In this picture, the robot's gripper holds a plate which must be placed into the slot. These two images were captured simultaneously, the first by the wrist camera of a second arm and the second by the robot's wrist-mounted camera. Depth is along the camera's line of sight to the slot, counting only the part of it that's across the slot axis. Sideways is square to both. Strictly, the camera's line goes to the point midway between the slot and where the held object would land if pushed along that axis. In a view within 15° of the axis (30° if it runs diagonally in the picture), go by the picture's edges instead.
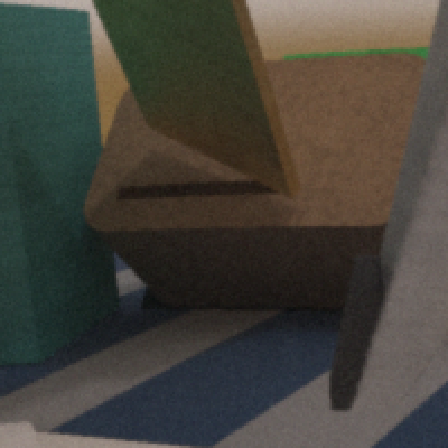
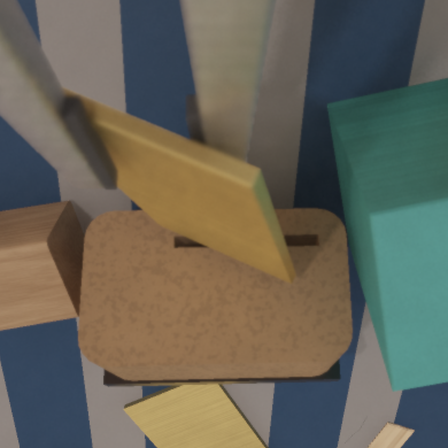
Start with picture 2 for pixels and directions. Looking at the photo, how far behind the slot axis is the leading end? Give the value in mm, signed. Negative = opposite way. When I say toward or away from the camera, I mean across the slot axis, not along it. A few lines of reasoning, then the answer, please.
Picture 2: leading end at (227, 249), slot at (246, 241)
Picture 1: leading end at (221, 156), slot at (202, 189)
Let g be the gap along the axis, d the offset away from picture 2's camera, and s the offset to the right in picture 2
s ≈ -6.4 mm
In picture 2 it looks -2.5 mm out along the axis: 0.33 g + 0.94 d + 0.05 s = -2.5
In picture 1 it looks 3.6 mm out along the axis: 0.68 g - 0.57 d + 0.45 s = 3.6
Solving: g = 5.9 mm, d = -4.4 mm
=> -4.4
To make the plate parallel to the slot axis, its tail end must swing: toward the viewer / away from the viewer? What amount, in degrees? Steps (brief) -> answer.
Leading end at (227, 249)
50 mm back along its center line: (188, 201)
If it were straight, that would be at (217, 179)
The difference has a component of 18.5 px toward the viewer
At about 4.05 px/mm, that's 18.5 / 4.05 = 4.6 mm
Its tail end leans asin(4.6 / 50) = 5° that way, so its leading end points away from the viewer
=> 5 degrees away
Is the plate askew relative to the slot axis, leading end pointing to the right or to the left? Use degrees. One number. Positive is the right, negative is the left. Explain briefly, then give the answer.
Leading end at (227, 249)
50 mm back along its center line: (188, 201)
If it were straight, that would be at (217, 179)
The difference has a component of 30.8 px to the left
At about 4.43 px/mm, that's 30.8 / 4.43 = 7.0 mm
Its tail end leans asin(7.0 / 50) = 8° that way, so its leading end points to the right
=> +8
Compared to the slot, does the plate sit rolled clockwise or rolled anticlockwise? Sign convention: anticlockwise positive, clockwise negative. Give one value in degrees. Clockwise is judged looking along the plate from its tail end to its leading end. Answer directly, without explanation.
-27
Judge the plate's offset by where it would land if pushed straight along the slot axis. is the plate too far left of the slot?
yes
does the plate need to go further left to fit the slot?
no
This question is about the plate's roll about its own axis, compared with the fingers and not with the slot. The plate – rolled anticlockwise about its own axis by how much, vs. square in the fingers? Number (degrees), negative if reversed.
-26
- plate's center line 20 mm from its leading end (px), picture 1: (198, 97)
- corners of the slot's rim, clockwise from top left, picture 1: (120, 187), (296, 178), (292, 193), (115, 200)
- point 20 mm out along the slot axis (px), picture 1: (166, 139)
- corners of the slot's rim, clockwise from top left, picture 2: (174, 236), (318, 234), (319, 245), (174, 247)
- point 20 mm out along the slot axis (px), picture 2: (246, 217)
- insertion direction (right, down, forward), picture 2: [-0.04, 0.28, 0.96]
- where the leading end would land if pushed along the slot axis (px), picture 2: (227, 255)
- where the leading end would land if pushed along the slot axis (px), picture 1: (230, 171)
